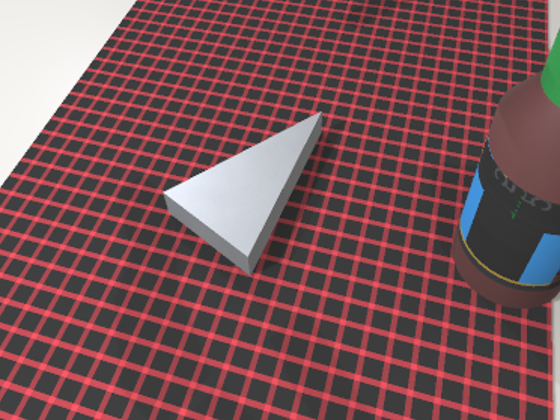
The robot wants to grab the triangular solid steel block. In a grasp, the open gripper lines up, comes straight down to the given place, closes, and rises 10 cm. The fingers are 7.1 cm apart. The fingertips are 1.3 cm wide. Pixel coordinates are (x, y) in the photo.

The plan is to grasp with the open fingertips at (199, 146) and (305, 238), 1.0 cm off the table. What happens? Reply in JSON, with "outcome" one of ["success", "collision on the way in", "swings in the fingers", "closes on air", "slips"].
{"outcome": "success"}
